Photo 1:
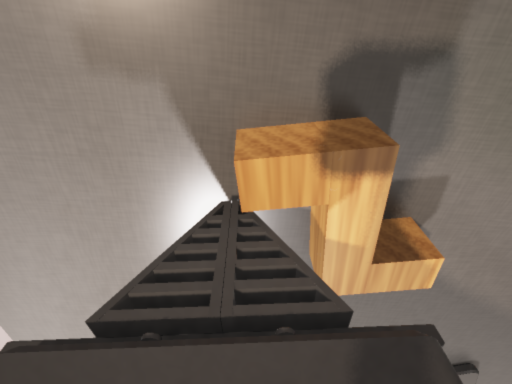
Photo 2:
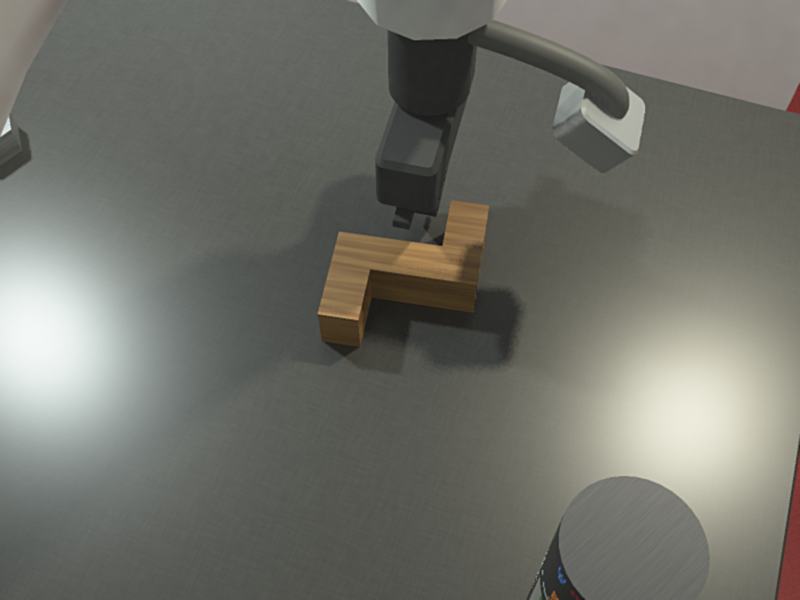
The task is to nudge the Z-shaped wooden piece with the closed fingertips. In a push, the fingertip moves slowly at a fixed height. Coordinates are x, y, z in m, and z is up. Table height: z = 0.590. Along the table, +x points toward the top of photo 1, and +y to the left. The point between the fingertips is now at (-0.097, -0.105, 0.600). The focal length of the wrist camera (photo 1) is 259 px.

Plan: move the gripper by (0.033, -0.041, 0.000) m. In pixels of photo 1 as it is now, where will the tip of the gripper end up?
(327, 150)

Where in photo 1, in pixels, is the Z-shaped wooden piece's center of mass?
(341, 215)

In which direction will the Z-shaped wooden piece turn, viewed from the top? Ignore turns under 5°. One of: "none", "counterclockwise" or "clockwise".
clockwise

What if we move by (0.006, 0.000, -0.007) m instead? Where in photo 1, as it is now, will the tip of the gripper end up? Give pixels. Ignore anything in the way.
(233, 195)
